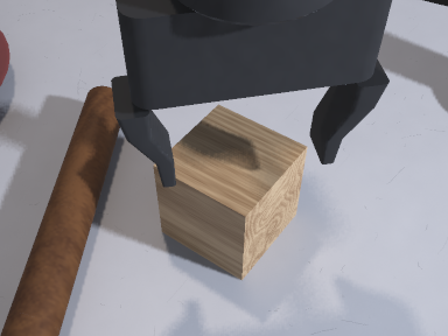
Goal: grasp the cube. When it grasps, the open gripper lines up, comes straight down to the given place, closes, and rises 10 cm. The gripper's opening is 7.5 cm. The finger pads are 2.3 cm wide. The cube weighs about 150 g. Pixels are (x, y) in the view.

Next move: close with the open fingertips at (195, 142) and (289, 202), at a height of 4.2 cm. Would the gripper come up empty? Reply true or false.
false
